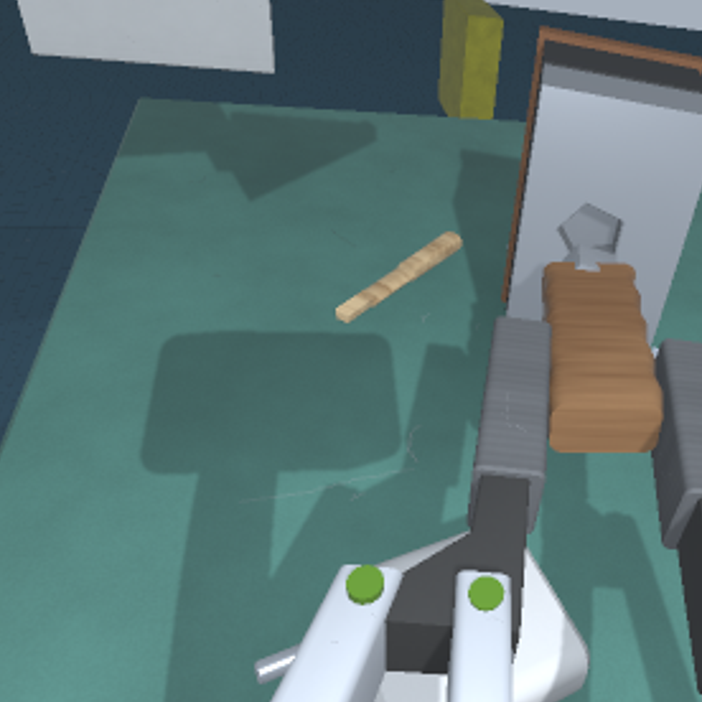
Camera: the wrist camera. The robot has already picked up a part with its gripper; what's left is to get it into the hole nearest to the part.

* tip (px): (585, 268)
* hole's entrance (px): (591, 235)
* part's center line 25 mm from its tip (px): (593, 328)
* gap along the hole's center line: 26.2 mm
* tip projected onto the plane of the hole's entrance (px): (583, 220)
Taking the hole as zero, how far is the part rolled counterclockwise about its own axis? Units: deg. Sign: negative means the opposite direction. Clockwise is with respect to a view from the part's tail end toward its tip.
7
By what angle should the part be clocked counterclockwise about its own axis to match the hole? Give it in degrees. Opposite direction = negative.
-7
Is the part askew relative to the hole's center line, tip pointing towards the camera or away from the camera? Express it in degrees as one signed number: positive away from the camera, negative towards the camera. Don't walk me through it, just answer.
-2
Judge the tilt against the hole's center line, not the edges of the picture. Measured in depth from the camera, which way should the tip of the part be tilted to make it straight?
Away from the camera
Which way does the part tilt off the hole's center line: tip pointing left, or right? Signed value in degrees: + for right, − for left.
-2
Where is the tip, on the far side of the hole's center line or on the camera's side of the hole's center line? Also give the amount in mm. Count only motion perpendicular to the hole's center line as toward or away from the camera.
4.8 mm to the camera's side
